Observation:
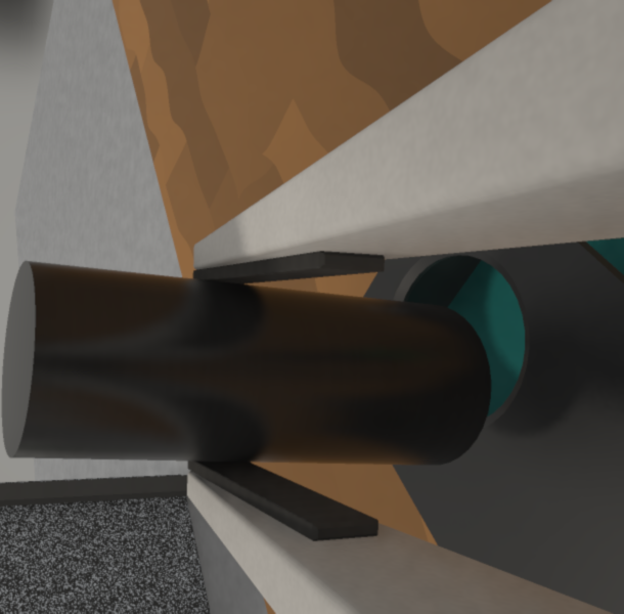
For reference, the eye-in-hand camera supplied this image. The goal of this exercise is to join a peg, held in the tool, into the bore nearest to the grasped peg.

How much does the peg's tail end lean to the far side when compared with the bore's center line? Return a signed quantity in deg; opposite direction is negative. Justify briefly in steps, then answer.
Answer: If it were straight, the peg would be seen about 49° from end-on
It's seen about 48° from end-on
Its tail end leans 49 - 48 = 1° to the near side, so its tip points to the far side
=> -1
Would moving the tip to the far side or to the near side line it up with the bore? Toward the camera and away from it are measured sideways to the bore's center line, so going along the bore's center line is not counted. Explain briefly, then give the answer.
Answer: Tip at (426,384), bore at (448,338)
Gap along the axis ≈ 15.0 mm
Pushed straight in, it lands at (489,383)
Its miss has a component of 39.6 px to the near side
Scale that way ≈ 3.78 px/mm
Offset = 39.6 / 3.78 = 10.5 mm
=> far side
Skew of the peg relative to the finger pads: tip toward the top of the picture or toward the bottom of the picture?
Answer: down
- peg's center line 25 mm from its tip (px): (313,376)
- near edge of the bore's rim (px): (520,336)
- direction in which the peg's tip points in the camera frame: [0.95, 0.09, 0.31]
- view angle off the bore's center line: 47 deg
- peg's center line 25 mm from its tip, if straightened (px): (312,384)
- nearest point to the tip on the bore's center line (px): (389,337)
